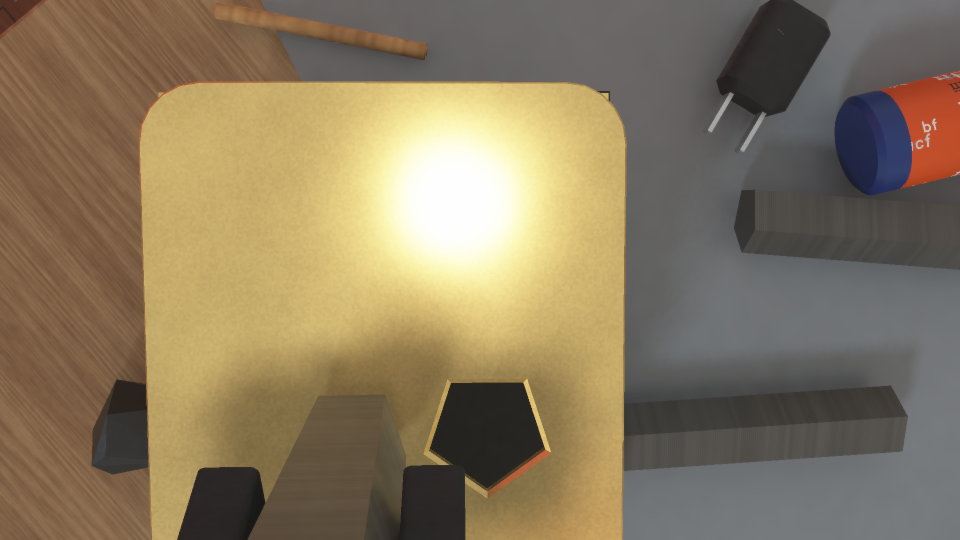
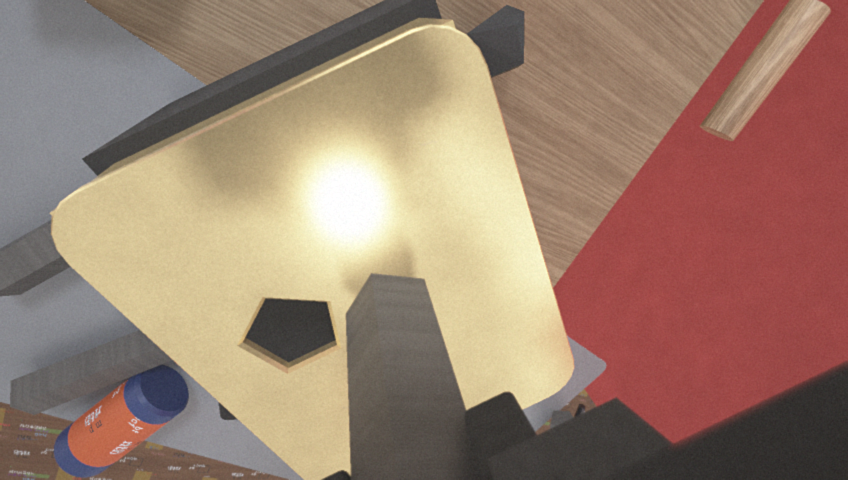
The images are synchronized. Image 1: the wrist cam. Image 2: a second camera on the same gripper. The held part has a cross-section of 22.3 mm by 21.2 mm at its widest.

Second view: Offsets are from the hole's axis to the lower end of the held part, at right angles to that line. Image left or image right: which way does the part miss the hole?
Image right

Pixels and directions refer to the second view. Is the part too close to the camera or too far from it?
Too close

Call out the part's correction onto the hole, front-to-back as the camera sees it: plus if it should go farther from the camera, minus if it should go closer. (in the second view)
+11.0 mm

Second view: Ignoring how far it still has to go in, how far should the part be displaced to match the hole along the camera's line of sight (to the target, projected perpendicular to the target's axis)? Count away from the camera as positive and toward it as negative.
+11.0 mm

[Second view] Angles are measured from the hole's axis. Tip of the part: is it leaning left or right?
Right.

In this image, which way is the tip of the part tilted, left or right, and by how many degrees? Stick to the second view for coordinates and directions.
Right, 3 degrees

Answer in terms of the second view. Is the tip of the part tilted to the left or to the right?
The tip is tilted to the right.
